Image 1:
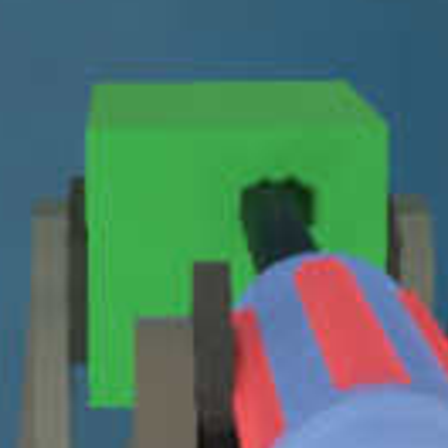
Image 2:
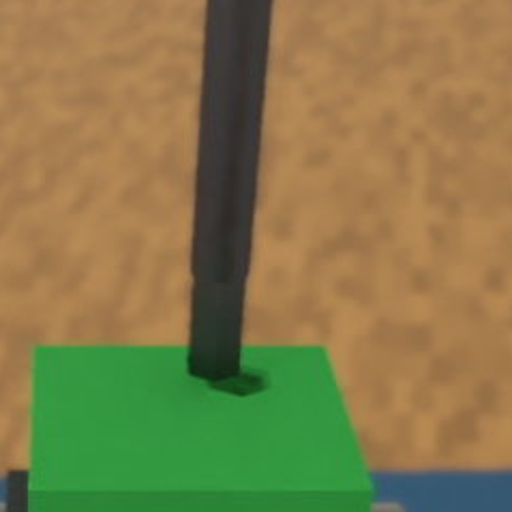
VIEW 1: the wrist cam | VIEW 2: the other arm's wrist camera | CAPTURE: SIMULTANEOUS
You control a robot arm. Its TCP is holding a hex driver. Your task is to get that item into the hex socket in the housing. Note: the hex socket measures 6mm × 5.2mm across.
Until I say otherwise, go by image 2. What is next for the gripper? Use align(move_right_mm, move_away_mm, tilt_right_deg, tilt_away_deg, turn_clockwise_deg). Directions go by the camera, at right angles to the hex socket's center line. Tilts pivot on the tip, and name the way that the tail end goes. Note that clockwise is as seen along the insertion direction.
align(2.5, -0.2, 0, 0, -2)
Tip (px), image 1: (264, 205)
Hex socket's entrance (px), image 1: (289, 208)
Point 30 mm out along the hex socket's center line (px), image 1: (311, 257)
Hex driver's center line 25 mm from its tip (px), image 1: (280, 244)
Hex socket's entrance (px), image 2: (238, 379)
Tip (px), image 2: (212, 370)
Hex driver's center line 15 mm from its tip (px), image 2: (223, 219)
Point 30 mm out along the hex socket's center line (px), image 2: (265, 58)
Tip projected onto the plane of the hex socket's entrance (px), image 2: (211, 377)
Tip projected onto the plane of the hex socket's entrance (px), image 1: (264, 203)
